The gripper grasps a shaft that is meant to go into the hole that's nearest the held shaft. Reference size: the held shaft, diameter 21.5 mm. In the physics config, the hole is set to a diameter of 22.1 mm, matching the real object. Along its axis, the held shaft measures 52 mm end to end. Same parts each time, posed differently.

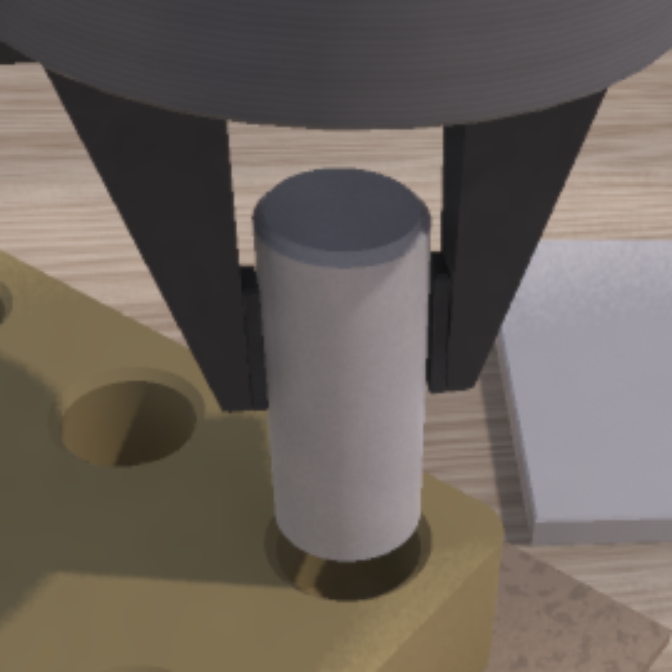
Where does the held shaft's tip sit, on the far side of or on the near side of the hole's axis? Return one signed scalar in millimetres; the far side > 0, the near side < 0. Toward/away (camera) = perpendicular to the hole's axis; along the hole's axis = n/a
0.0

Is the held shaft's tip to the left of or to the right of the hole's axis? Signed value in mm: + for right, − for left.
0.0

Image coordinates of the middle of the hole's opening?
(348, 539)

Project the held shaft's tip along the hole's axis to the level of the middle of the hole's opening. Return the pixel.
(348, 539)

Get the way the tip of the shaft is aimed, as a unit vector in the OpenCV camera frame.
[-0.07, 0.69, 0.72]

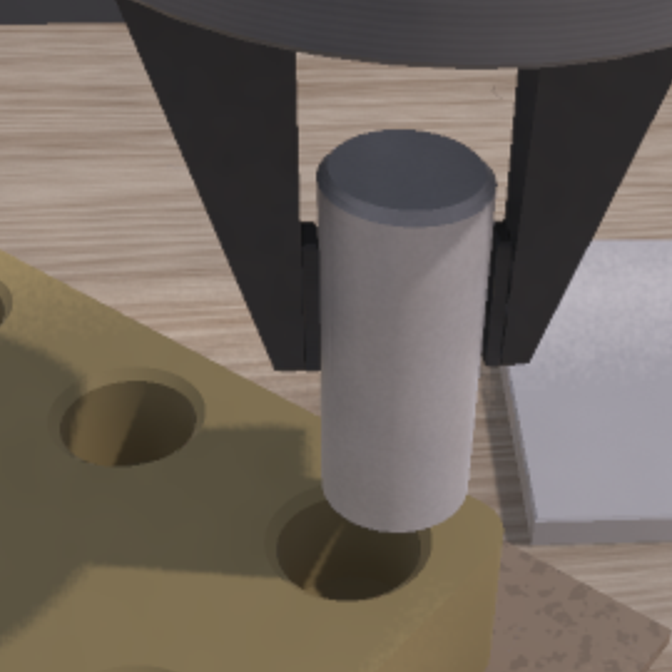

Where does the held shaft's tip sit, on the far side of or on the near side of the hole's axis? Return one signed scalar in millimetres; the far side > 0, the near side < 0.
1.0

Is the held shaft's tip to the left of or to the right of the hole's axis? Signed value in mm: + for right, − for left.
6.9

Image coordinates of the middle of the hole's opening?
(348, 539)

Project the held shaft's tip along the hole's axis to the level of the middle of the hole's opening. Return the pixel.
(394, 534)

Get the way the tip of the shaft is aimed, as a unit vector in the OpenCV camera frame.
[-0.08, 0.69, 0.72]

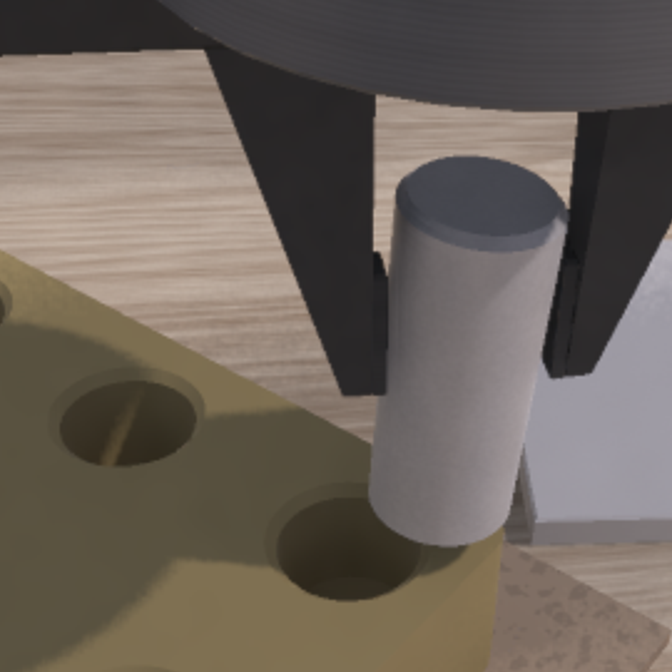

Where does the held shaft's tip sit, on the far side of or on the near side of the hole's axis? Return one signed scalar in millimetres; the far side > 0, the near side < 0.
2.3

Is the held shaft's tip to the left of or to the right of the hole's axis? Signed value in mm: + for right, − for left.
13.6

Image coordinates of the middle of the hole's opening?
(348, 539)

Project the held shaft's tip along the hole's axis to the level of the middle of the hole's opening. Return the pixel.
(437, 530)

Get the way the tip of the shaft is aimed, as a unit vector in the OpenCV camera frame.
[-0.13, 0.70, 0.71]

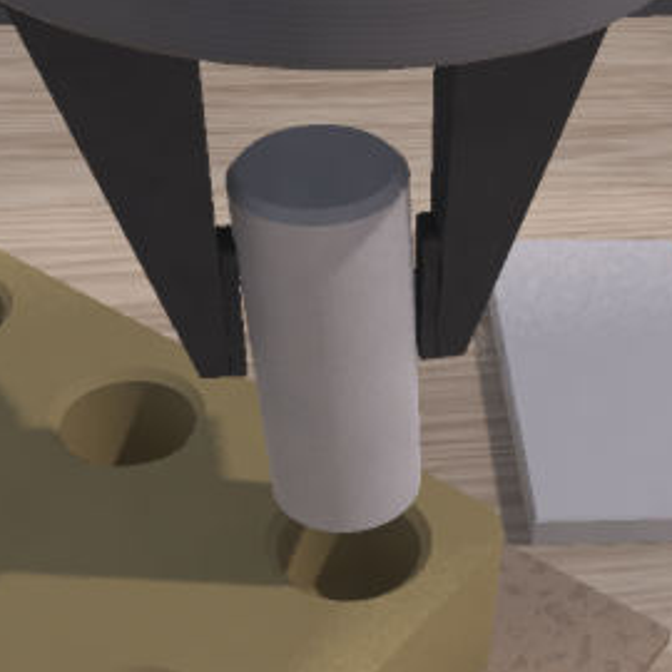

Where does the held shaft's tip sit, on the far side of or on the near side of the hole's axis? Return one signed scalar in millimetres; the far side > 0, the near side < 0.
0.1

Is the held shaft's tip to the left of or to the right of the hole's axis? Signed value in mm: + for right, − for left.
0.0

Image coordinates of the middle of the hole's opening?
(348, 539)

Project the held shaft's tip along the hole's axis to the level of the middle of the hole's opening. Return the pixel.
(348, 538)

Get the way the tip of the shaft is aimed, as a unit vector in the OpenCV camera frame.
[-0.01, 0.68, 0.74]

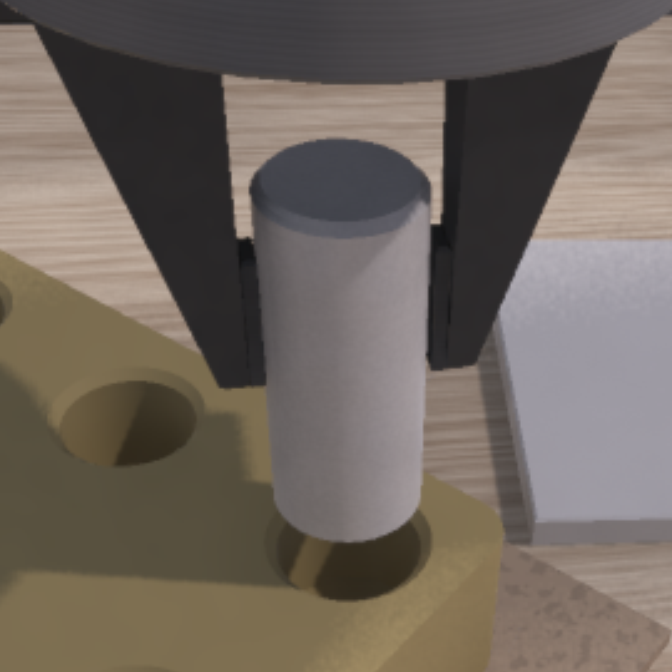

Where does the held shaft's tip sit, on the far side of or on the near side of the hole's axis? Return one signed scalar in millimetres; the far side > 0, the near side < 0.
0.0

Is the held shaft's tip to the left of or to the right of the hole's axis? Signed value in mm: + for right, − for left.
0.0

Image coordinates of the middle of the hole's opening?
(348, 539)

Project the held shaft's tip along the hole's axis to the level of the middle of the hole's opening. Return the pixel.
(348, 539)

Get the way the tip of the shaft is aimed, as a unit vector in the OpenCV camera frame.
[-0.07, 0.69, 0.72]

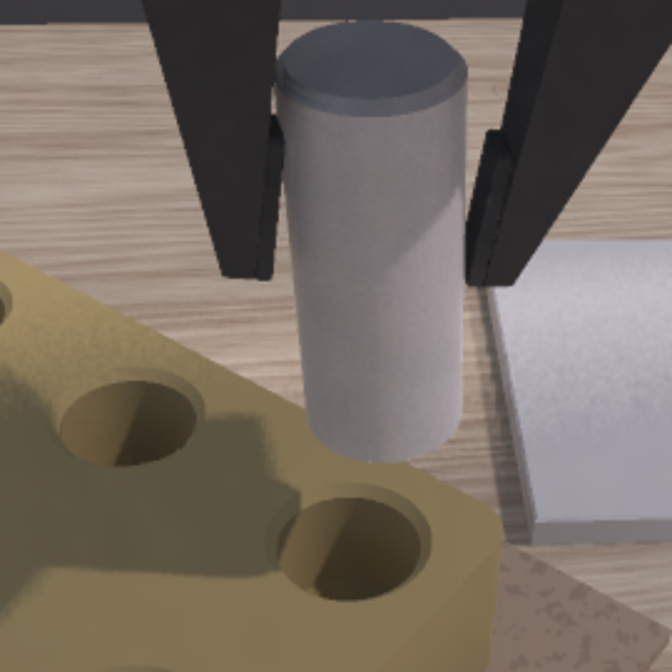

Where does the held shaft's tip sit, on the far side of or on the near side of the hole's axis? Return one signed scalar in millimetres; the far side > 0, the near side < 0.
0.7

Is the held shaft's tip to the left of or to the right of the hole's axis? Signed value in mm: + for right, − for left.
5.3

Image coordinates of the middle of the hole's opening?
(348, 539)

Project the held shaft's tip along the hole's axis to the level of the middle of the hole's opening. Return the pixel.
(383, 536)

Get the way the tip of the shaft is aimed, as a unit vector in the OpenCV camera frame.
[-0.03, 0.68, 0.73]

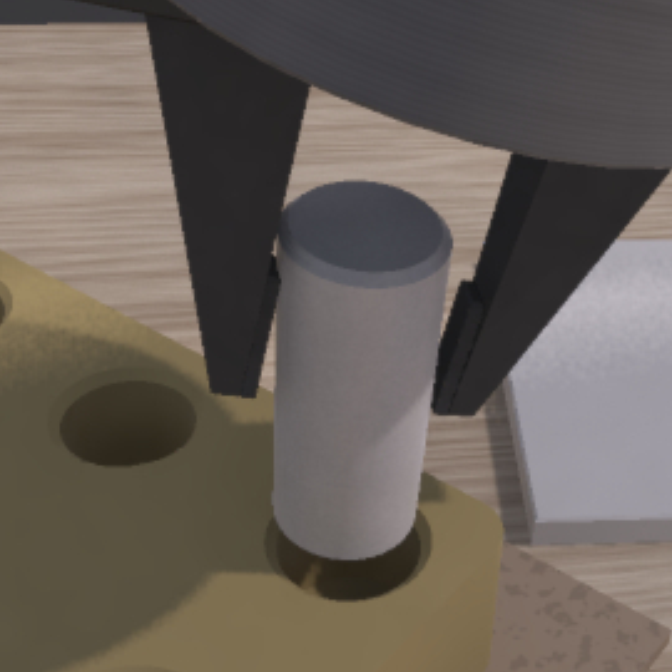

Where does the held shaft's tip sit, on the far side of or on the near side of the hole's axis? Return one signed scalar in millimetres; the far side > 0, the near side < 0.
3.0

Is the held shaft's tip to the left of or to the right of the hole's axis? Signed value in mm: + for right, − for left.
-0.6

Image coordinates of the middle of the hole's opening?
(348, 539)

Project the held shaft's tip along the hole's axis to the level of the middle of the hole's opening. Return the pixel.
(344, 525)

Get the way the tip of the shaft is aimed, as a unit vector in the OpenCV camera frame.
[-0.14, 0.65, 0.75]

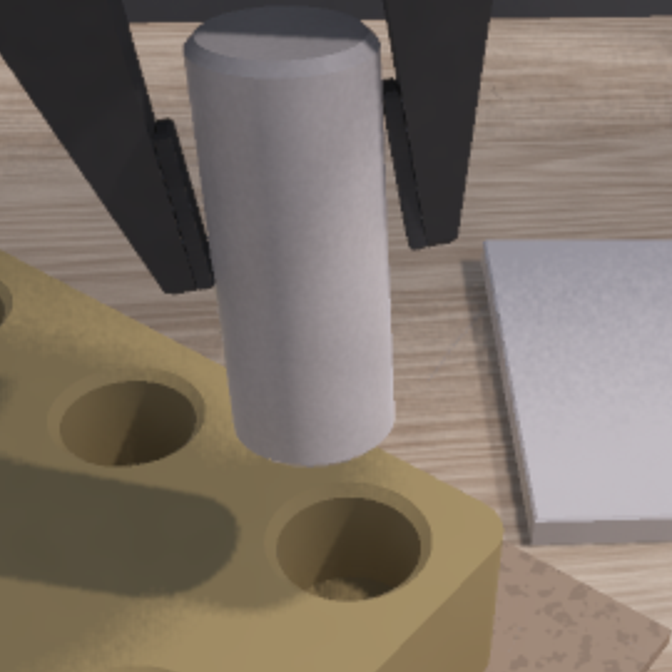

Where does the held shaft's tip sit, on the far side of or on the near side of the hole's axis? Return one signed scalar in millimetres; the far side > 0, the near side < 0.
-3.3

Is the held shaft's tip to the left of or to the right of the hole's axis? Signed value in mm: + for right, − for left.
-4.3

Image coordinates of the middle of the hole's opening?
(348, 539)

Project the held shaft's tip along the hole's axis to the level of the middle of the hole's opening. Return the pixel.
(320, 556)

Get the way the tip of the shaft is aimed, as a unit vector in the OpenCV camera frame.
[-0.02, 0.77, 0.64]
